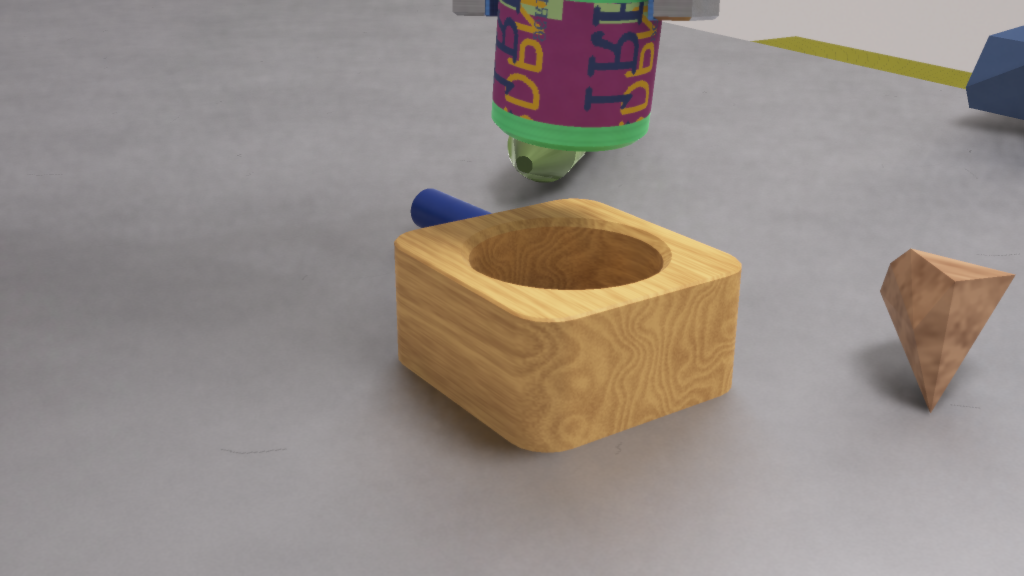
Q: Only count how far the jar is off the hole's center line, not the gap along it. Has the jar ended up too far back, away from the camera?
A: Yes
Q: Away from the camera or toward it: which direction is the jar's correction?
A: Toward the camera.
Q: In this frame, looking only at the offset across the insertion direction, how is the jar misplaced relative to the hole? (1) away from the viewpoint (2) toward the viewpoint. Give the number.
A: 1
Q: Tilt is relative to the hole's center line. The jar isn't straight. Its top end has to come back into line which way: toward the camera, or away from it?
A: away
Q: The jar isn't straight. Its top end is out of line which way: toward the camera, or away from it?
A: toward
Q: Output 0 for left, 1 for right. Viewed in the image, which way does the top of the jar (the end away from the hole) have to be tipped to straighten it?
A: 0
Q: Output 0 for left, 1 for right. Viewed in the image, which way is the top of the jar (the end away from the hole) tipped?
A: 1
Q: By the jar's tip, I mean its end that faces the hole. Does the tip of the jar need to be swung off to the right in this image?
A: Yes.
